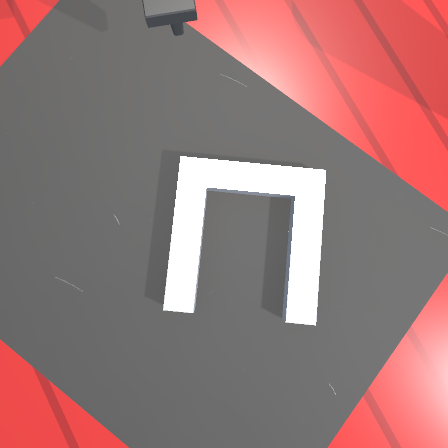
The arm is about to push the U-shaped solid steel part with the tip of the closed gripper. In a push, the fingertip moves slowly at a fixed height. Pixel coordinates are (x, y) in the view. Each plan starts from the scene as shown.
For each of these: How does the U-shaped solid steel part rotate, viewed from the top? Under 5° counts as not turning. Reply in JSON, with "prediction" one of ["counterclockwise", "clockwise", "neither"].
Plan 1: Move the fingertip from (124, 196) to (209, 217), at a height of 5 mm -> {"prediction": "neither"}
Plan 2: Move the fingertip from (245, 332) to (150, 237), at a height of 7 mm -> {"prediction": "clockwise"}
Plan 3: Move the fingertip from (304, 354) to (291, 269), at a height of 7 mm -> {"prediction": "counterclockwise"}
